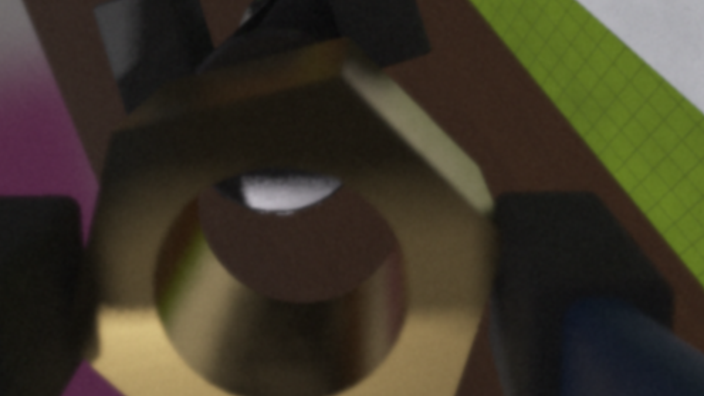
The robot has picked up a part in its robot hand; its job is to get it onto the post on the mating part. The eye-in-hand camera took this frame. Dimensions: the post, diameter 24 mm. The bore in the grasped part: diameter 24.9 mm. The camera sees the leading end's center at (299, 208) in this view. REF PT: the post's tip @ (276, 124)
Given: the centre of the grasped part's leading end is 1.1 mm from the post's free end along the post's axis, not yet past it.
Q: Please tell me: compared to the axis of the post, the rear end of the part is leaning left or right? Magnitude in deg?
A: 1 deg left
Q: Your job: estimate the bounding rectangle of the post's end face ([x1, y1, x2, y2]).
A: [186, 36, 364, 209]
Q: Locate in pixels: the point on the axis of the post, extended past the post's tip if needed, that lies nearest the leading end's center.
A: (275, 126)
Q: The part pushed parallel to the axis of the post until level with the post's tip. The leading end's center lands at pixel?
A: (300, 205)
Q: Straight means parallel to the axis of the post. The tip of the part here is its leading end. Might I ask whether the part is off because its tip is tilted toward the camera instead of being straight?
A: Yes
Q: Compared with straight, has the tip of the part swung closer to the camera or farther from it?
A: closer
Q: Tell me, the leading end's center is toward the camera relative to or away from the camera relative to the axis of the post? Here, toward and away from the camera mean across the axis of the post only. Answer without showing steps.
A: away
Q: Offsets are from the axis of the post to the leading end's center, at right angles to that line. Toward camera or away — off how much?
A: 9.3 mm away from the camera.
